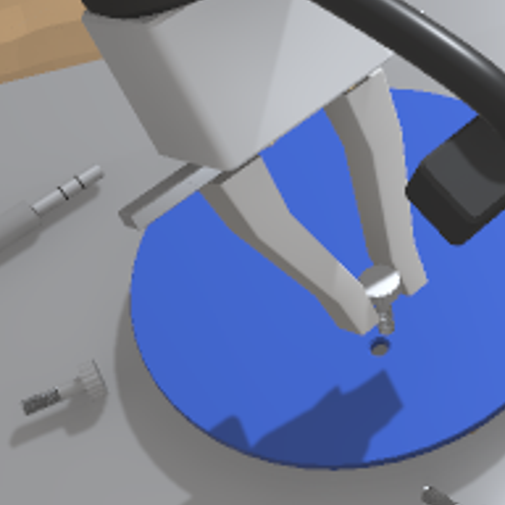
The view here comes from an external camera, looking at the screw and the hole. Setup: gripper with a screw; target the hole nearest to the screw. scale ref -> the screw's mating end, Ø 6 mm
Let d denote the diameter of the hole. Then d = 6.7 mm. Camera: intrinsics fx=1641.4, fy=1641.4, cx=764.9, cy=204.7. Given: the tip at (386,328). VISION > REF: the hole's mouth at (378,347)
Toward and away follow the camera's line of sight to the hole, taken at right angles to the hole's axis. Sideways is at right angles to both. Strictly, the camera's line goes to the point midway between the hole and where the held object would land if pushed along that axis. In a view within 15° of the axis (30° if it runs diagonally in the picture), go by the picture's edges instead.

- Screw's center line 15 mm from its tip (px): (382,303)
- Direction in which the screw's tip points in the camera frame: [-0.08, 0.66, 0.75]
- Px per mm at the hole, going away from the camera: 2.3
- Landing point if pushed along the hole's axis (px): (392,348)
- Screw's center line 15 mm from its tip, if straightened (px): (379,307)

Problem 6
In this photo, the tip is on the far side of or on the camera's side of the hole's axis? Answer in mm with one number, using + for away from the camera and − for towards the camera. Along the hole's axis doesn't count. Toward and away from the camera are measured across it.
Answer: -2.3

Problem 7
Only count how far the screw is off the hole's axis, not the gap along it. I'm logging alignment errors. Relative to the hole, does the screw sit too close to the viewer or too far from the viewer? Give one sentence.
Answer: It sits too close to the viewer.

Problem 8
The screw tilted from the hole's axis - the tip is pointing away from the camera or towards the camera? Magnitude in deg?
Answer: 5 deg towards

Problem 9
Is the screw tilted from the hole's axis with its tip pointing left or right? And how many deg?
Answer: 5 deg left

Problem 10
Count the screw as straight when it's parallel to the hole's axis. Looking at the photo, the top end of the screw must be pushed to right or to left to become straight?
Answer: left

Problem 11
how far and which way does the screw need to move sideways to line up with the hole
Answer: 4.6 mm left
